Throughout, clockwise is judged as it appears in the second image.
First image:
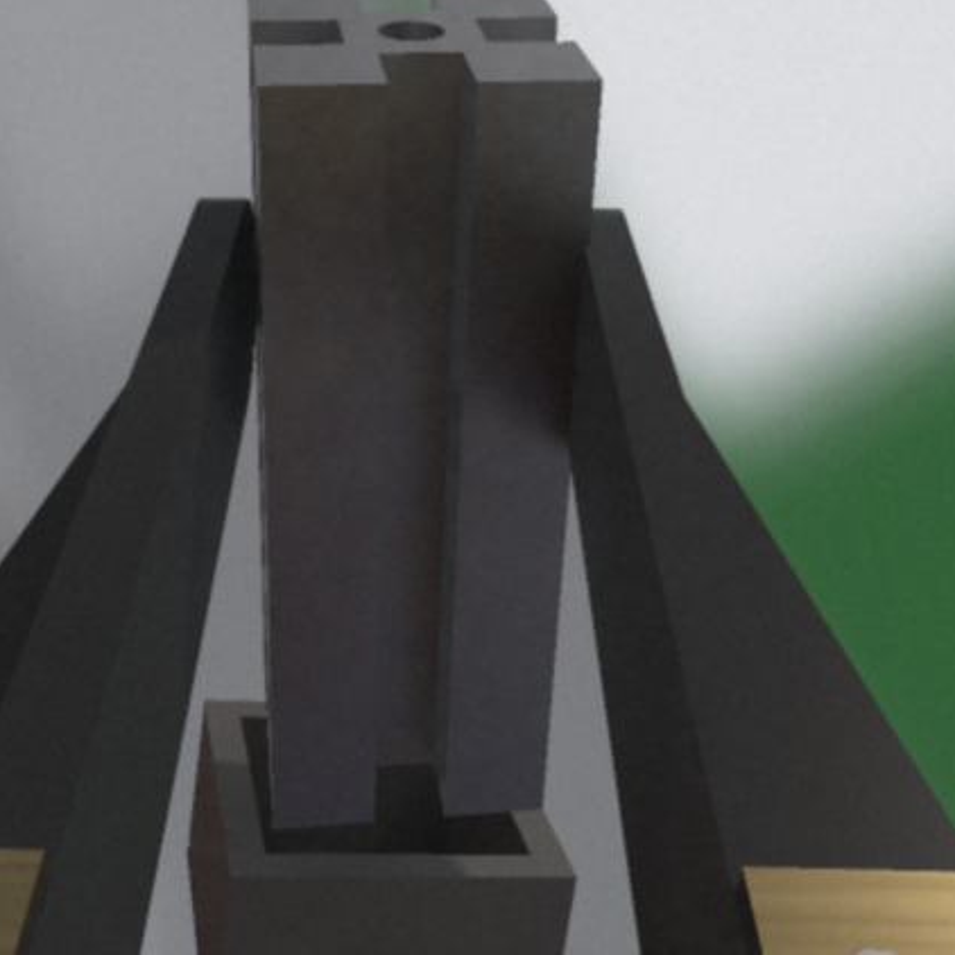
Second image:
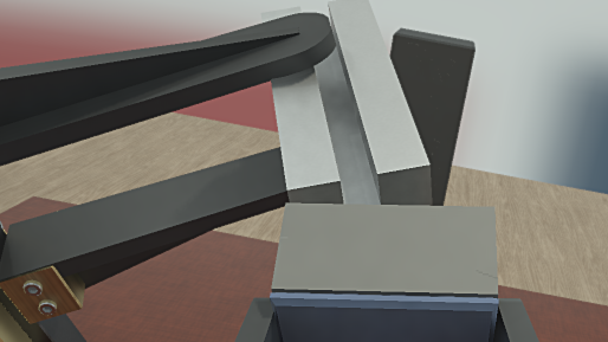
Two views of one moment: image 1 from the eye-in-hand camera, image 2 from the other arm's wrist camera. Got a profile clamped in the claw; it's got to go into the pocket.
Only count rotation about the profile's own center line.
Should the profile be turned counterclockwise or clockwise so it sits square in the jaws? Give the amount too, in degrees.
8 degrees counterclockwise
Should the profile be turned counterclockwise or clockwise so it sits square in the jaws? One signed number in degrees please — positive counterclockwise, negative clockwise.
8
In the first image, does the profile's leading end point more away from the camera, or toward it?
Away
